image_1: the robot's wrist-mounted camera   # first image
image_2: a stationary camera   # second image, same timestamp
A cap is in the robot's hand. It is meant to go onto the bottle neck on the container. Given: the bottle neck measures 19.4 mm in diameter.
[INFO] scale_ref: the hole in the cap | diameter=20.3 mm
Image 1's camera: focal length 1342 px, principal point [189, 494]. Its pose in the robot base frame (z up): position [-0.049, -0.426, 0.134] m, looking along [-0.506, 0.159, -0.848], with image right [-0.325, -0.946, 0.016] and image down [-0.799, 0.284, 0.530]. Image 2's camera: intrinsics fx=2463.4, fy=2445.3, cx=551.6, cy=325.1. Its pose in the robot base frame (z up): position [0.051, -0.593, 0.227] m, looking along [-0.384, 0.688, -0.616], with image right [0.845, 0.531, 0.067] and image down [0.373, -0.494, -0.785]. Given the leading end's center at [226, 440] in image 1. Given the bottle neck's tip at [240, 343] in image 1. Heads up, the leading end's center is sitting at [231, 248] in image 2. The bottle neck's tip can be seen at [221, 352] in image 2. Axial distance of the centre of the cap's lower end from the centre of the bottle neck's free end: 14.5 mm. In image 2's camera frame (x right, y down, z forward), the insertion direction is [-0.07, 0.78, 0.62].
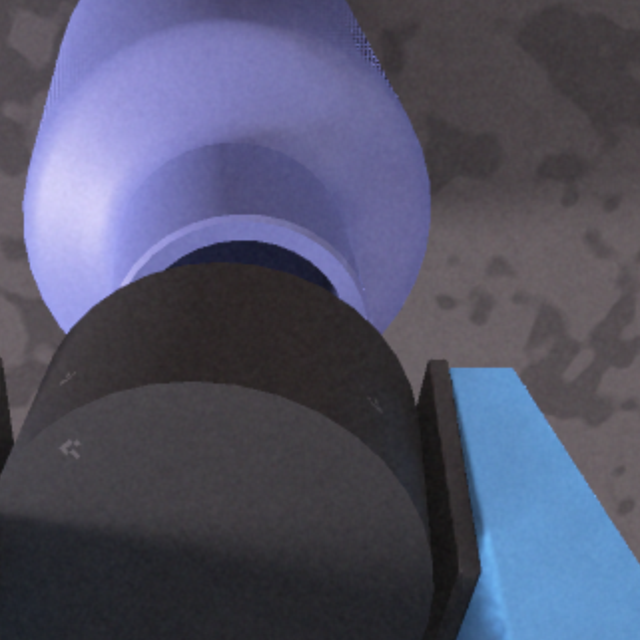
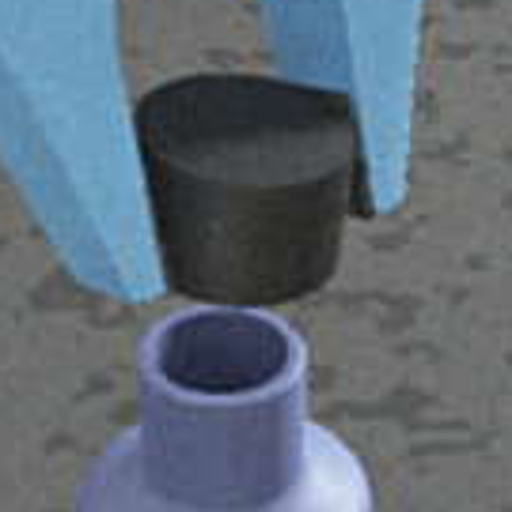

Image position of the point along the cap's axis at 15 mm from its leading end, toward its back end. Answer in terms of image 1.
[204, 574]

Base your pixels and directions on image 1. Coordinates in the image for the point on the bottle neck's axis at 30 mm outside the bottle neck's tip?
[267, 583]

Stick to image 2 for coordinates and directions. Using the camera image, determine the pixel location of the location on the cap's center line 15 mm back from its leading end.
[244, 135]

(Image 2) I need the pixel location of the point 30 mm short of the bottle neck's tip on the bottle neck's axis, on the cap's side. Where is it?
[217, 139]

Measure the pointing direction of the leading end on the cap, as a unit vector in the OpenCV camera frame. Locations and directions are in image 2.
[-0.16, 0.82, 0.56]

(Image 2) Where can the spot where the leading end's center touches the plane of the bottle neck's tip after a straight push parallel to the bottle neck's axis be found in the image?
[233, 347]

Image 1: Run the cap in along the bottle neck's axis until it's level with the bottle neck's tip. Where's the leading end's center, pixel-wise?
[218, 342]

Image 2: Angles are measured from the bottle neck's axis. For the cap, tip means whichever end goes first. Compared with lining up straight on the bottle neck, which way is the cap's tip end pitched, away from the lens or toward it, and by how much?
Toward the lens, 3°

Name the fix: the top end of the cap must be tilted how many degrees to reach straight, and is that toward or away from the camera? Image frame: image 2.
3 degrees toward the camera

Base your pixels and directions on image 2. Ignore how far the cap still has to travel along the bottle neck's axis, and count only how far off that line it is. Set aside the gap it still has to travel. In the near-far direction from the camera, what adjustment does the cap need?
Move it nearer the camera.

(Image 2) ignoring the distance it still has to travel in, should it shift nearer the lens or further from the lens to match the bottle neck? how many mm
nearer the lens, 0.8 mm

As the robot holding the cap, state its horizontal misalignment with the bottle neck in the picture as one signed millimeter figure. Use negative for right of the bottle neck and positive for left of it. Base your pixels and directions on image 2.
-1.4 mm

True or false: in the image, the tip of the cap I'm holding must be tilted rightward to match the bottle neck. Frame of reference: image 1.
False

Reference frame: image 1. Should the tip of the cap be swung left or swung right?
It should be swung left.
